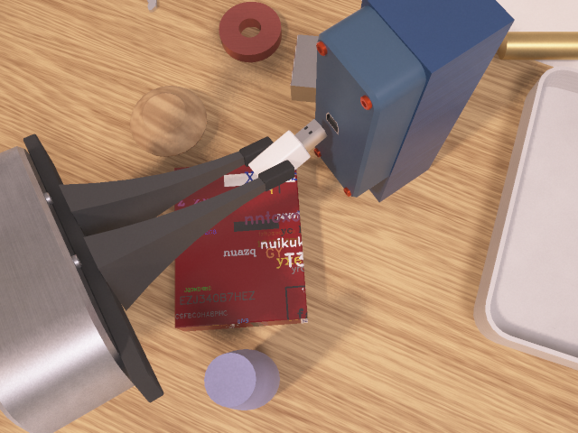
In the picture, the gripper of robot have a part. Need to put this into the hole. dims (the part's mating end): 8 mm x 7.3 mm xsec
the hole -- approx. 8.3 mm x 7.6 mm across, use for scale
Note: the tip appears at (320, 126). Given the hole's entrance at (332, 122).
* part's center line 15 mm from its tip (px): (295, 147)
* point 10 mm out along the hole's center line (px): (314, 134)
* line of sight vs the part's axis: 83°
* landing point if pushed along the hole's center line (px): (328, 121)
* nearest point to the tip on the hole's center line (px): (324, 127)
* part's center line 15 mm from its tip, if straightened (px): (293, 143)

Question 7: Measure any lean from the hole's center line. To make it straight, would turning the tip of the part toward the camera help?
No

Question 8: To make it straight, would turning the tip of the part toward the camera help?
No

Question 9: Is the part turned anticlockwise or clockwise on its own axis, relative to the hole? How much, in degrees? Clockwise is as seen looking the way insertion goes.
anticlockwise, 16°

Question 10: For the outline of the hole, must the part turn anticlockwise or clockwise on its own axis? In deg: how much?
clockwise, 16°

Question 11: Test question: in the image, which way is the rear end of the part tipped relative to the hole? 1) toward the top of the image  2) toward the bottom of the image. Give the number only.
2

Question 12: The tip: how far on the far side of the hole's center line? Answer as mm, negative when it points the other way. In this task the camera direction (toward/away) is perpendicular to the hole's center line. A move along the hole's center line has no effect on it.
4.5
